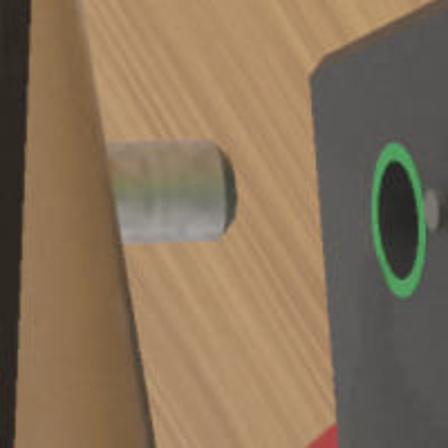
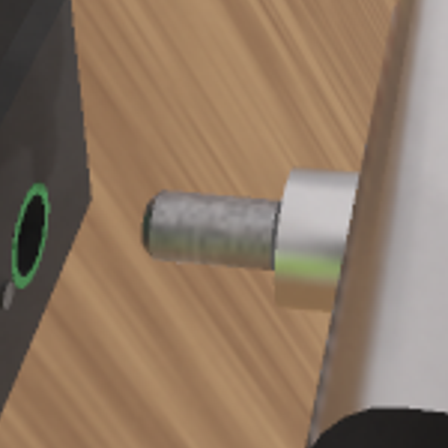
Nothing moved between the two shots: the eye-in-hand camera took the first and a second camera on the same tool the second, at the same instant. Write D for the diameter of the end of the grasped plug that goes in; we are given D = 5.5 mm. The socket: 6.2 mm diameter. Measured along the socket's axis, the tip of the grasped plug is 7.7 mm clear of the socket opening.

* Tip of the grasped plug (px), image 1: (227, 188)
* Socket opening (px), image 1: (398, 219)
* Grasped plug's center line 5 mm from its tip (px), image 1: (135, 191)
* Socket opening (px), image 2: (30, 235)
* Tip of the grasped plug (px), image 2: (148, 223)
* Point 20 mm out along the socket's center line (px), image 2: (293, 267)
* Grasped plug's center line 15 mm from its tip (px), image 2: (337, 240)
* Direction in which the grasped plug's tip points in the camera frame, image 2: [-1.00, -0.09, -0.02]
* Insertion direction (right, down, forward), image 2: [-0.99, -0.13, -0.03]
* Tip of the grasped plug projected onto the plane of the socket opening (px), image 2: (51, 212)
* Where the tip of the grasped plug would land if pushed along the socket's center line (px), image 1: (368, 188)
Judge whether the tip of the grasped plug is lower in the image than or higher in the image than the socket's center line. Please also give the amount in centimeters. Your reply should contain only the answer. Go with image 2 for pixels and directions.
Higher, 0.2 cm
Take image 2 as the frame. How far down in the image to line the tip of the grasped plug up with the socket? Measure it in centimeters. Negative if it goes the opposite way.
0.2
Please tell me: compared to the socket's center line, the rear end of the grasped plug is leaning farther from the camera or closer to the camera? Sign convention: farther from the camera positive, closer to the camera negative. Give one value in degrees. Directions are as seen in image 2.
-1
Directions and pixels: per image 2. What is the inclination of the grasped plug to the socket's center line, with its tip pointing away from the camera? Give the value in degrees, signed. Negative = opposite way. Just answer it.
1
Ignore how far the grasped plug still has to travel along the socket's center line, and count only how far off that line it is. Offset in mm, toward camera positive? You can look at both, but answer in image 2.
-4 mm
